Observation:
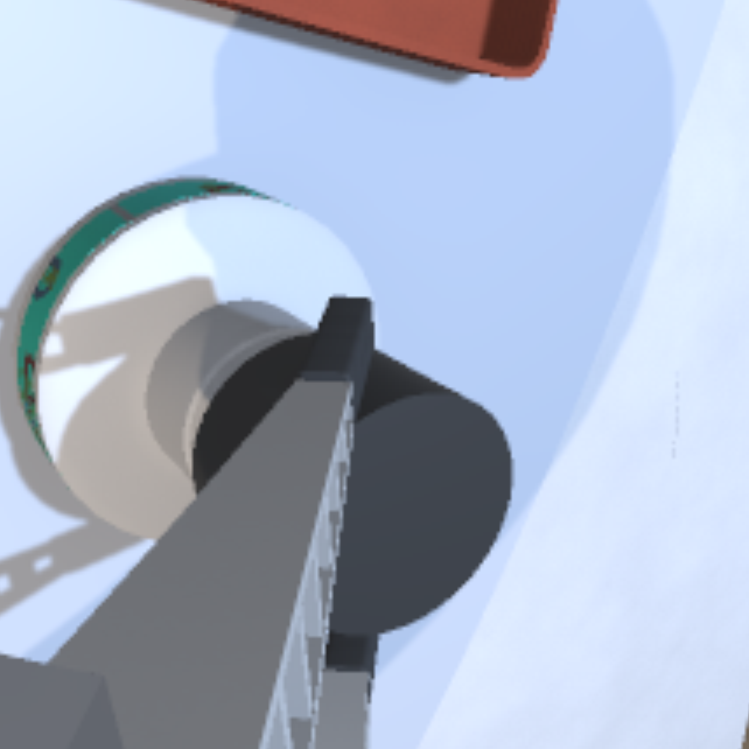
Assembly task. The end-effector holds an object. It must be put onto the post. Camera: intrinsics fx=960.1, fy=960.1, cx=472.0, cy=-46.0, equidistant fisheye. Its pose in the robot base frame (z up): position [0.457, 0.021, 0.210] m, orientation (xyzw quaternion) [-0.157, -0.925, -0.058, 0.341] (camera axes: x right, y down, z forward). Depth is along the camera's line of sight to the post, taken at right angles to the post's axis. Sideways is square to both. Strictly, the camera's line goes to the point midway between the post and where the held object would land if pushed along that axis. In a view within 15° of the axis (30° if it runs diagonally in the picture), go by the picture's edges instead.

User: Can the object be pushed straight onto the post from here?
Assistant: Yes. It's lined up and straight, so guide it straight on.

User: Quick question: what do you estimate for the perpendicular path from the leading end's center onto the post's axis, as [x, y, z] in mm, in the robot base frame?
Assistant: [-0.3, 0.1, 0.0]

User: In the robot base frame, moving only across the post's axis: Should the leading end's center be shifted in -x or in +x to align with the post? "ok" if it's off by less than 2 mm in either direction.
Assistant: ok

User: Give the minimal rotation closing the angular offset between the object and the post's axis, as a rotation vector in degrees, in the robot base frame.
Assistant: [0, 0, 0]
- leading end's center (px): x=304, y=444
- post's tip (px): x=281, y=426
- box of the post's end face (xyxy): [189, 334, 365, 513]
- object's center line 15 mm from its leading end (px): x=352, y=481
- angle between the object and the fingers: 40 degrees
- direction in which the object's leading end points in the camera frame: [-0.64, 0.00, 0.77]
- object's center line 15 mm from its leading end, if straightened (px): x=352, y=480
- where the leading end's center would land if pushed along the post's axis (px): x=280, y=426
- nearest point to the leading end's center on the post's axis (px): x=305, y=444
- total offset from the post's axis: 0.3 mm
